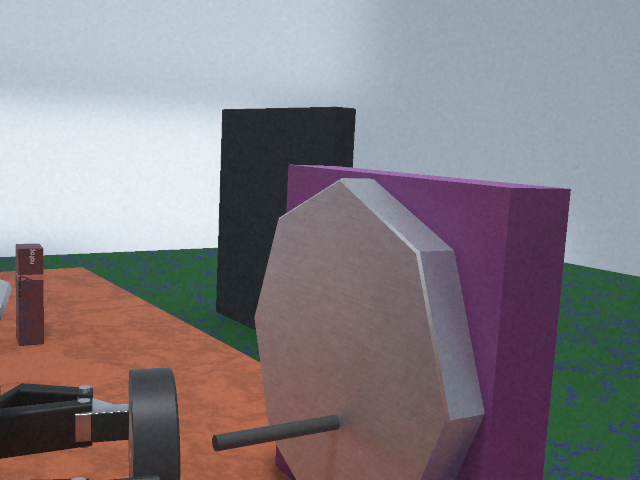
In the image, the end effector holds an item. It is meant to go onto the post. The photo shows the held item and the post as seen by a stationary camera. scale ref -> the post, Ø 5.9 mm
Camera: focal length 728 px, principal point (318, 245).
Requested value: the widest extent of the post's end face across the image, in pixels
17 px

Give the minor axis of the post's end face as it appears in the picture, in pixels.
6 px

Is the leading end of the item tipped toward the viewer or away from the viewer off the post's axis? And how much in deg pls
Toward, 13.0°

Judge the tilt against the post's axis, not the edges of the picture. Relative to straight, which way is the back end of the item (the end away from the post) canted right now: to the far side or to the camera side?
Far side

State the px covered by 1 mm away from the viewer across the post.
1.0

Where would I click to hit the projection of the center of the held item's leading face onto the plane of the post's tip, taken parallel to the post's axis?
(214, 438)

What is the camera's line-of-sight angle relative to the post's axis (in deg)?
69.0°

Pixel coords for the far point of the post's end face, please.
(212, 443)

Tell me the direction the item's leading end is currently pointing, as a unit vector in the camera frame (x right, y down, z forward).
[0.96, -0.01, 0.28]

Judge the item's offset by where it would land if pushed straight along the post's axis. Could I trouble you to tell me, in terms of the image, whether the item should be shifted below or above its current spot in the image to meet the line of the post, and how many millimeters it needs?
Below, 1.5 mm

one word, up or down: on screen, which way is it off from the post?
up

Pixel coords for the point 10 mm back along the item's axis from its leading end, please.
(143, 448)

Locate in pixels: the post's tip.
(215, 443)

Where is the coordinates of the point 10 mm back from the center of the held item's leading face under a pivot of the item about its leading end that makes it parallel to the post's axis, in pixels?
(144, 450)
